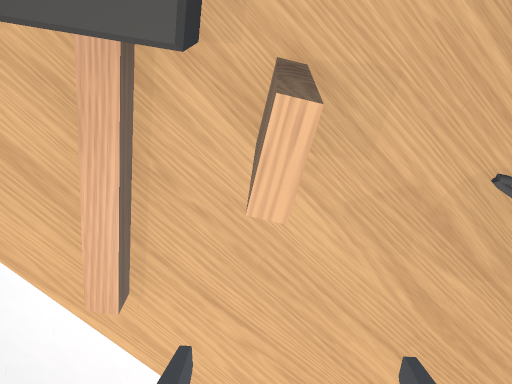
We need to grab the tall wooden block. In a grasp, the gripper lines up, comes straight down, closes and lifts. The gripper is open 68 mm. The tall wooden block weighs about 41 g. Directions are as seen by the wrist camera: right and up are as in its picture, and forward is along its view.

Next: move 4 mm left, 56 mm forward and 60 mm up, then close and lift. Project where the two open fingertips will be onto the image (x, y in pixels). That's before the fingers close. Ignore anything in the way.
(201, 178) and (348, 183)

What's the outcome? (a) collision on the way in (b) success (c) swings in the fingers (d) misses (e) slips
b

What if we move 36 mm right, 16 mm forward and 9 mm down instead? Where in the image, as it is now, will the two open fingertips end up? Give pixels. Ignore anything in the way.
(295, 361) and (483, 371)

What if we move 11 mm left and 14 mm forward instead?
(168, 340) and (357, 349)

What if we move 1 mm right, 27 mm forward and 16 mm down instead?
(206, 368) and (379, 377)

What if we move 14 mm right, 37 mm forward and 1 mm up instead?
(239, 318) and (403, 326)

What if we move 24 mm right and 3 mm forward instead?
(263, 351) and (468, 361)

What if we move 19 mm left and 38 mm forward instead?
(161, 319) and (323, 327)
